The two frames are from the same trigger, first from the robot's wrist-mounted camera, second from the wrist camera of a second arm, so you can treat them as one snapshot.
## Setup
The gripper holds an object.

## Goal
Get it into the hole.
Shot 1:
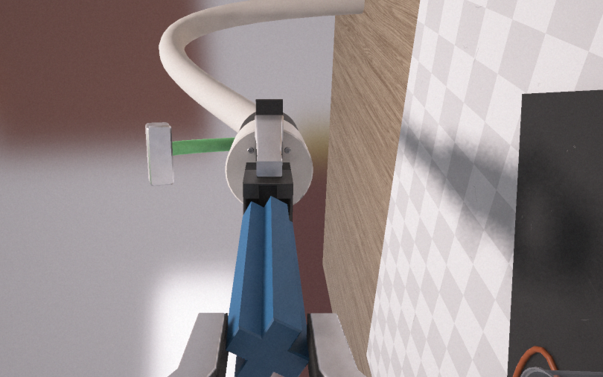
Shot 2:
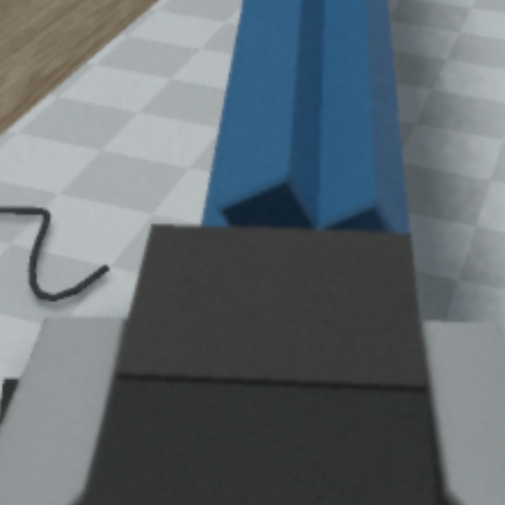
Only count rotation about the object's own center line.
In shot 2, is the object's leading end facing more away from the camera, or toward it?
toward
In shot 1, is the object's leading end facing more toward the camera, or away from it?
away
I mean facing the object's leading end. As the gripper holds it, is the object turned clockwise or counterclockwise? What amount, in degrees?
28.7° counterclockwise
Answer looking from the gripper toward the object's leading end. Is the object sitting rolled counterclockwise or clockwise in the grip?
clockwise
